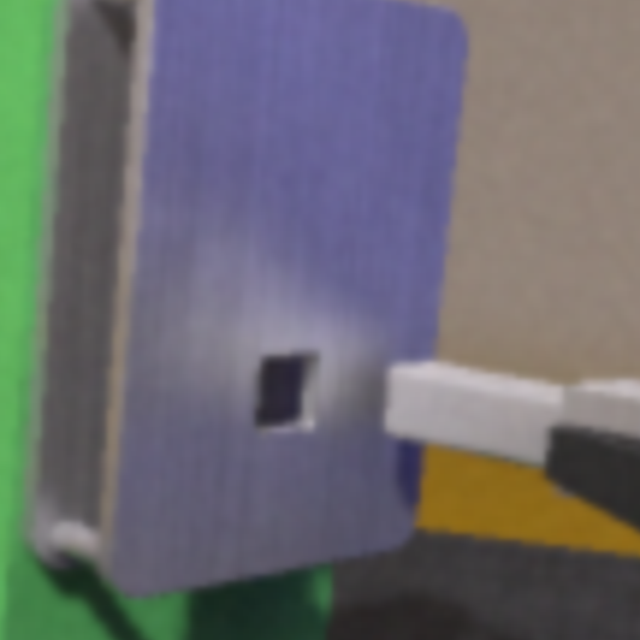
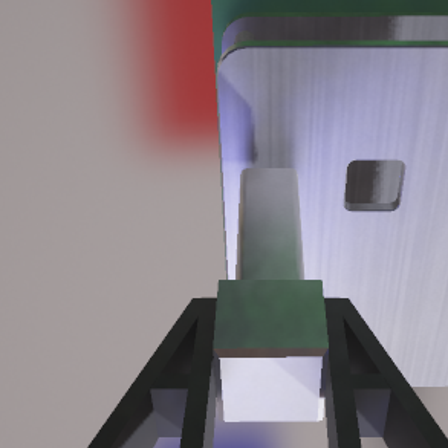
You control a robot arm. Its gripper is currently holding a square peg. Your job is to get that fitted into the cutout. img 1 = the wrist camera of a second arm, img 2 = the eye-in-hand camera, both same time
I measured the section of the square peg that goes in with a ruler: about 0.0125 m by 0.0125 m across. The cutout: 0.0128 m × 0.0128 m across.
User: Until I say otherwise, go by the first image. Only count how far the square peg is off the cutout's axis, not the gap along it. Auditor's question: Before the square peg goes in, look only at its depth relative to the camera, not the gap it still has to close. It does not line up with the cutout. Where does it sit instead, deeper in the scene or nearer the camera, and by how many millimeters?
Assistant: Deeper in the scene, 23.5 mm

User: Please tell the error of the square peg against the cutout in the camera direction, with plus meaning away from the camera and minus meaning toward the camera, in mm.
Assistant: +23.5 mm

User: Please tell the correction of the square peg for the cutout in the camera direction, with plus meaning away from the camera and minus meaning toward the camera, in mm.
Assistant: -23.5 mm

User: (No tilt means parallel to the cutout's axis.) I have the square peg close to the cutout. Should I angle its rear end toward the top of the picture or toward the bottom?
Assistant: Bottom

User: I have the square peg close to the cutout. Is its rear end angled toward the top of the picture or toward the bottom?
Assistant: Top

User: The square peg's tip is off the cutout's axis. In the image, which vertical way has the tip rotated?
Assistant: Down
